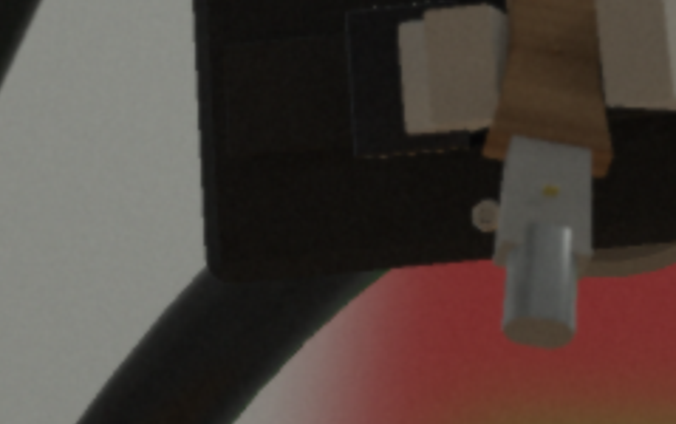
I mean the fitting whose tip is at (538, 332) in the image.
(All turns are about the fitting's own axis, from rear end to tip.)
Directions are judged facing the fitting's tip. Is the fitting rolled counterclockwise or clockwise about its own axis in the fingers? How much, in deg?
Clockwise, 21°
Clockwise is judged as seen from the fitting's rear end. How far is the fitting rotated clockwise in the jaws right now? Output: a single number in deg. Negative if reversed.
-21
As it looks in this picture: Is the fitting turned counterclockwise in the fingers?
No
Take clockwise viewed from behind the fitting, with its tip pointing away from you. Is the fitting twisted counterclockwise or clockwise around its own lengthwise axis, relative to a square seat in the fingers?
Counterclockwise
